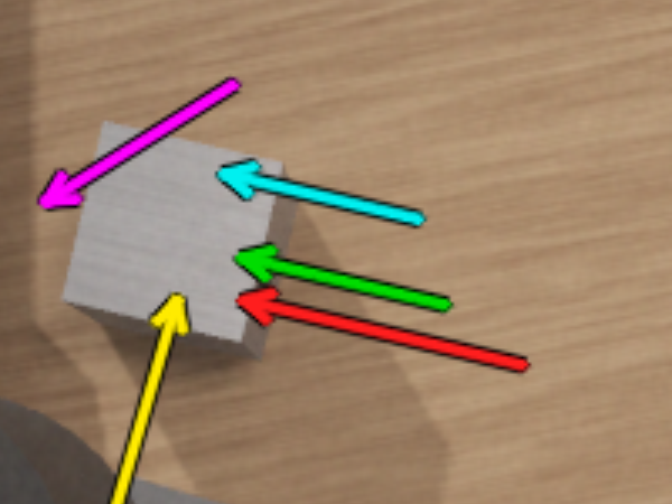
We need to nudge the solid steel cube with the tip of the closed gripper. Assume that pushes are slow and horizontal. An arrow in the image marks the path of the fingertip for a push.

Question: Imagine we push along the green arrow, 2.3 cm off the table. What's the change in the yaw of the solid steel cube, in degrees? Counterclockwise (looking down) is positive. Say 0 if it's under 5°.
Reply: 0
